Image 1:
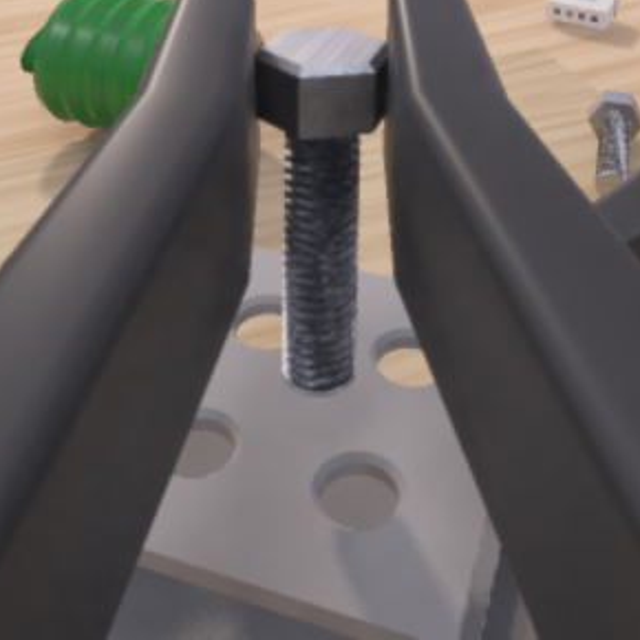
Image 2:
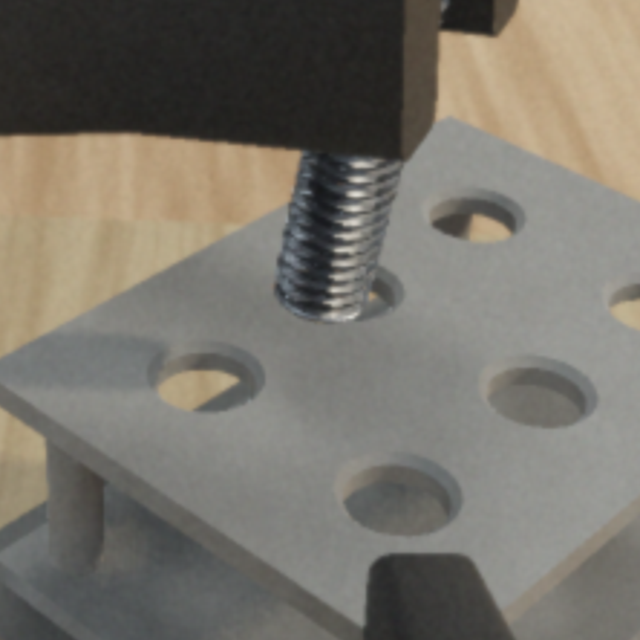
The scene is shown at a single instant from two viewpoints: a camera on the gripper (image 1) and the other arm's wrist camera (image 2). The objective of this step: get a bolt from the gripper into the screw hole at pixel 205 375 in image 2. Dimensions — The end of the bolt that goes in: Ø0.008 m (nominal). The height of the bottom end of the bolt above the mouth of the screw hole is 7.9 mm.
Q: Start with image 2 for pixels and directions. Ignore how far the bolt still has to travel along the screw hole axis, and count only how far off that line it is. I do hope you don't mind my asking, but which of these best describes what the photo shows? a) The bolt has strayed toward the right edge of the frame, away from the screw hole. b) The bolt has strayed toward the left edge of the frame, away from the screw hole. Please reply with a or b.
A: a

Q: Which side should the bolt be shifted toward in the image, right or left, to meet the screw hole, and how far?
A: Left, 8.8 mm
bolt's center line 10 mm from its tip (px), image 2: (344, 190)
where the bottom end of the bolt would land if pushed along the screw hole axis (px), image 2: (311, 373)
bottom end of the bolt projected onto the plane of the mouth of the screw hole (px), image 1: (318, 430)

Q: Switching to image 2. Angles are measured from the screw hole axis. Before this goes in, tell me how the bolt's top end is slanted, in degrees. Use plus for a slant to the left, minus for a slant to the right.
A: -6°

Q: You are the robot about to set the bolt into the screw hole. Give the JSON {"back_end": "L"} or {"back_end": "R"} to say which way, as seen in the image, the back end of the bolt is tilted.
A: {"back_end": "R"}
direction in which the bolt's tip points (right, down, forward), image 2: [-0.14, 0.69, 0.71]
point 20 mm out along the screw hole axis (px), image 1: (362, 335)
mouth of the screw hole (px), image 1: (359, 489)
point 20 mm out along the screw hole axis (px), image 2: (215, 161)
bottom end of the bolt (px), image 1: (319, 375)

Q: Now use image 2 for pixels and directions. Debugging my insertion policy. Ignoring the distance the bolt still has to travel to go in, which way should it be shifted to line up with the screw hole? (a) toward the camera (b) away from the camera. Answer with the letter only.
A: a
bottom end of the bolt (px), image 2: (319, 295)

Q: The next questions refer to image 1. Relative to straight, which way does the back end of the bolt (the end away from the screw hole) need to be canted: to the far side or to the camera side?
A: Camera side

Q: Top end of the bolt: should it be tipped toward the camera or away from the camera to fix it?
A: toward

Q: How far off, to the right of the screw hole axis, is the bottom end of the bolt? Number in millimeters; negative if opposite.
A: -4.4
